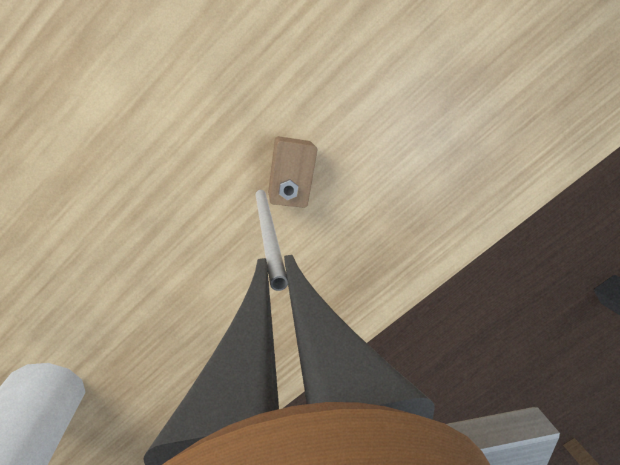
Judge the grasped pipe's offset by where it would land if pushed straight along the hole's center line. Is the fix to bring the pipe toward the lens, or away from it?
Away from the lens, 8.7 mm.
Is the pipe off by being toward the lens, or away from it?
Toward the lens, 8.7 mm.
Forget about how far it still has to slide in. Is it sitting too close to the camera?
Yes
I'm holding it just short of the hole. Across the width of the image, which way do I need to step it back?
To the right.
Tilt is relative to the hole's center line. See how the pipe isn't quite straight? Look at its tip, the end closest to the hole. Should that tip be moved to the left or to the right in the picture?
Right
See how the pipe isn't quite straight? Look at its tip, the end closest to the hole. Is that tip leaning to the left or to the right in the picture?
Left
